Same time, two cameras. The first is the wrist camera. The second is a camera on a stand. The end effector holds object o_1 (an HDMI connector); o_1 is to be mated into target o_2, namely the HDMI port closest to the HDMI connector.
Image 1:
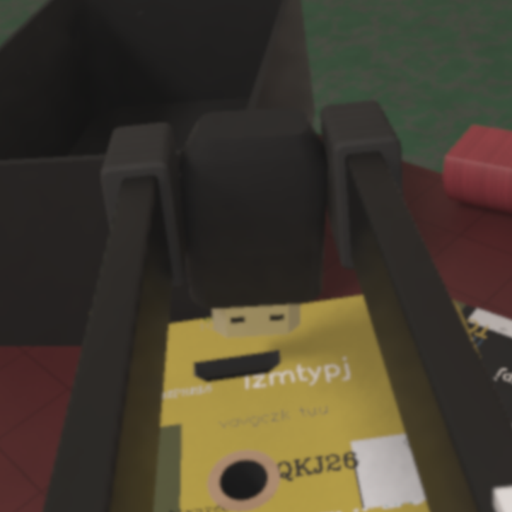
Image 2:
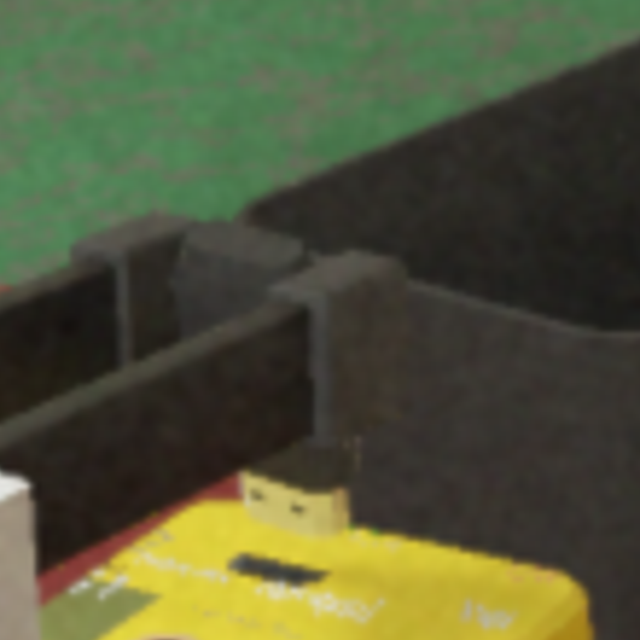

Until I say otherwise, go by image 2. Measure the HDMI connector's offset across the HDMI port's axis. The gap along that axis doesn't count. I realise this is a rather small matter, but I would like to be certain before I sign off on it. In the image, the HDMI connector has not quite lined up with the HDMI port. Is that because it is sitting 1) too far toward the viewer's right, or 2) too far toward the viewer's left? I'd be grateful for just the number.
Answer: 1
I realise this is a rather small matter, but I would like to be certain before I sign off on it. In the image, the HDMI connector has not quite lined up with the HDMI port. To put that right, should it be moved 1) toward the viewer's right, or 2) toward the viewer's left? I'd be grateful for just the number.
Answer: 2
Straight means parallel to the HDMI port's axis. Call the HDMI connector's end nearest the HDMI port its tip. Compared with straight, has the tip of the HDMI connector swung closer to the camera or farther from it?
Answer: farther
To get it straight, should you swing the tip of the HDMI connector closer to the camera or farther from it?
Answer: closer
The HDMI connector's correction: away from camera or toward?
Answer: Away from the camera.
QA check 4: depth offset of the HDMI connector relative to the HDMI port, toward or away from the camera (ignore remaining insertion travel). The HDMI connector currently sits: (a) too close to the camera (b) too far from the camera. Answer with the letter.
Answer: a
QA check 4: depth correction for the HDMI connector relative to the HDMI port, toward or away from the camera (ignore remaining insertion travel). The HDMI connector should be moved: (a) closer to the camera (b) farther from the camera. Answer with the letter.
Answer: b
